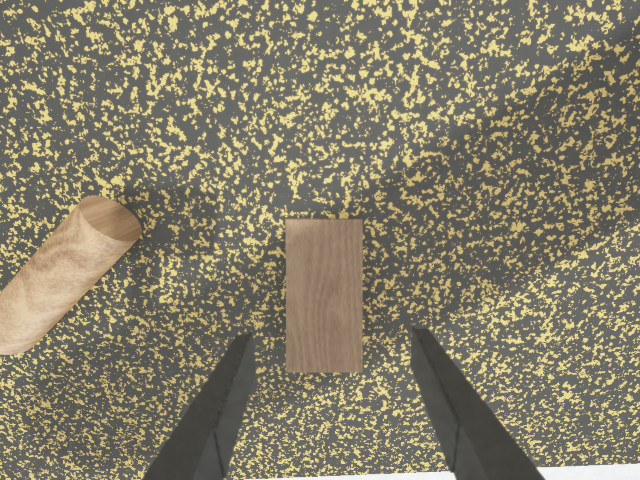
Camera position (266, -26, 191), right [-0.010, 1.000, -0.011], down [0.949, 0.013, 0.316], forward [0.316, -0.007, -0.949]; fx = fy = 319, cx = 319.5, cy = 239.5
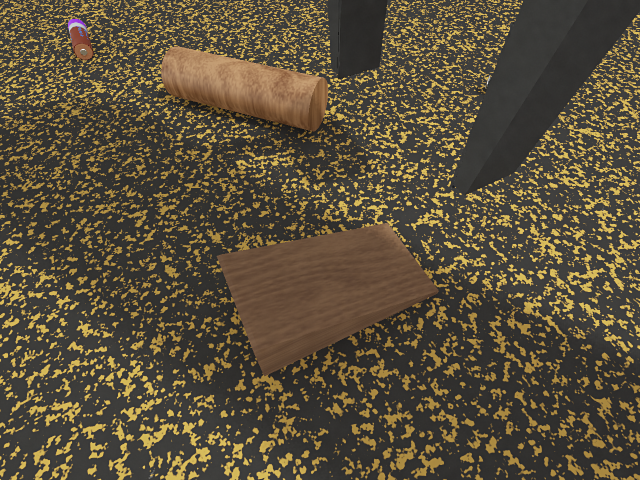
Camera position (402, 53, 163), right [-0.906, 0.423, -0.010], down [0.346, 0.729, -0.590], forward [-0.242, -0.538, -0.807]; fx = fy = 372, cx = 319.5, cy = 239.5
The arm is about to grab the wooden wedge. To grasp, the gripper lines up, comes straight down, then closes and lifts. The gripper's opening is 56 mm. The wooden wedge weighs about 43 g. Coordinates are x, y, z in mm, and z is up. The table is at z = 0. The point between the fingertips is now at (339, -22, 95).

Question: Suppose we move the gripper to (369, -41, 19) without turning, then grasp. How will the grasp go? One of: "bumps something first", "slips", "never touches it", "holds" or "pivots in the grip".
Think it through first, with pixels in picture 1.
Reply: Open fingertips: (251, 312) and (341, 309)
Their height above the table: 19 mm
Way in: a finger hits the wooden wedge at (342, 322).
Answer: bumps something first

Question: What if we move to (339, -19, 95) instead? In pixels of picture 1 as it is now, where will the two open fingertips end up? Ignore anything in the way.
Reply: (263, 351) and (419, 346)

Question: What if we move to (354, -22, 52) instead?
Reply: (273, 321) and (385, 317)

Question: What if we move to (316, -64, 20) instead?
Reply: (204, 229) and (304, 225)

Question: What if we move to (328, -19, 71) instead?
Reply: (272, 293) and (406, 288)

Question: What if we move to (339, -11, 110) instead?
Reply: (279, 382) and (458, 377)

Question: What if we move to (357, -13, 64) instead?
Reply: (288, 341) and (407, 337)

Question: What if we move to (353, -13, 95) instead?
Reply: (279, 384) and (429, 379)
